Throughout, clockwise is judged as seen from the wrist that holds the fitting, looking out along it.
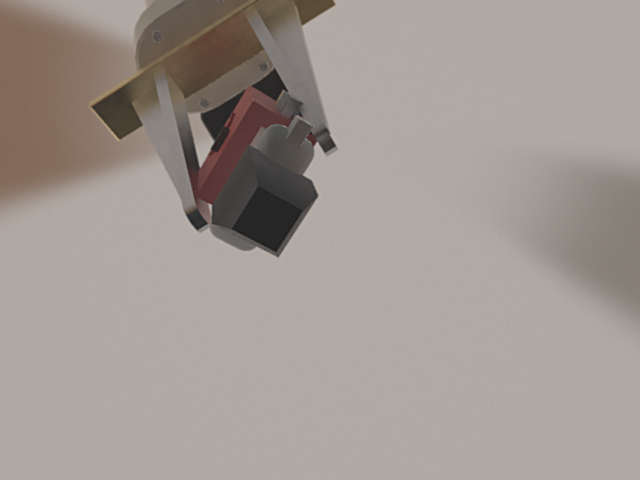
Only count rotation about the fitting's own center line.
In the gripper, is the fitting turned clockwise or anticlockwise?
Clockwise
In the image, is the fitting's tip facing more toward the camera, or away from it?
Toward
